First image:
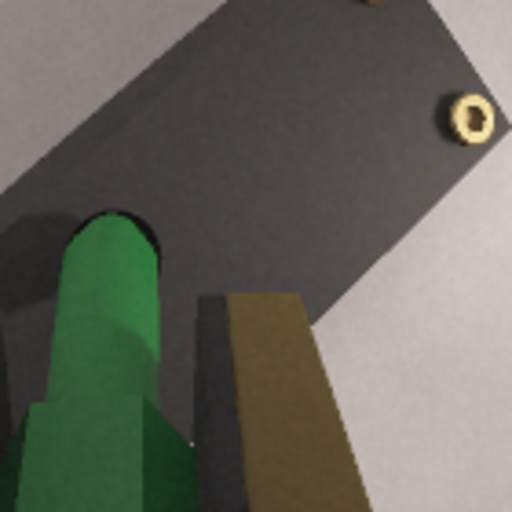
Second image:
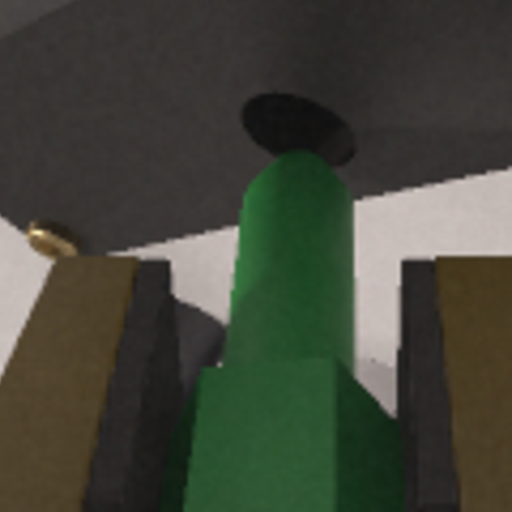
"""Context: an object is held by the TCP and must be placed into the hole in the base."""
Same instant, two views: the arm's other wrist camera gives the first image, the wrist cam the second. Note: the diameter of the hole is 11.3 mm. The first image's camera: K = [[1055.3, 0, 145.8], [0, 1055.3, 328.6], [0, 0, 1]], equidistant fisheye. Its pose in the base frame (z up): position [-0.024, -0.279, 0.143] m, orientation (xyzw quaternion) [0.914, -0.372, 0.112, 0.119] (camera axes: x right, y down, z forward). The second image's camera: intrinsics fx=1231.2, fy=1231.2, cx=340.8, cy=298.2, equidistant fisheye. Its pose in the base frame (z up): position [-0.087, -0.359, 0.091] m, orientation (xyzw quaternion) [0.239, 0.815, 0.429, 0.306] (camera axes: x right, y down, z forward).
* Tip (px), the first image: [111, 237]
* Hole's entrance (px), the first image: [113, 259]
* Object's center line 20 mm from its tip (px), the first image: [105, 346]
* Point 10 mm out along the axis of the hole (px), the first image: [139, 266]
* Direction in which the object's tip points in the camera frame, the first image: [0.00, -0.58, 0.82]
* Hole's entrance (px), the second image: [298, 132]
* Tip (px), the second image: [300, 178]
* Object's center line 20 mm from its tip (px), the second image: [292, 303]
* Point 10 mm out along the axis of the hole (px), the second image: [263, 220]
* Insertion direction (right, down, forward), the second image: [0.29, -0.85, 0.44]
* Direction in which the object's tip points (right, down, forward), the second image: [0.00, -0.58, 0.82]
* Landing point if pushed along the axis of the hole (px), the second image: [310, 151]
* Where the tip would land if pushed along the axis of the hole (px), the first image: [104, 236]

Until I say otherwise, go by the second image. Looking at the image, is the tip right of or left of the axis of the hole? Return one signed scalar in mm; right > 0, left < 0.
1.7

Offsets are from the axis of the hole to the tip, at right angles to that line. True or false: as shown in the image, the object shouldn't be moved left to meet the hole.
False

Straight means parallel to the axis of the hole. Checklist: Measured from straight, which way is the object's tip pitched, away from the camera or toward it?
The tip is pitched 30.7° away from the camera.

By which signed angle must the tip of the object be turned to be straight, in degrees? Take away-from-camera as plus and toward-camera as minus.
-30.7°

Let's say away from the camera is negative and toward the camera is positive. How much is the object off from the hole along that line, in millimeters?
-2.3 mm

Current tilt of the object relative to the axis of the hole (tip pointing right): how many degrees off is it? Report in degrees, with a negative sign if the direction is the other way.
-8.5
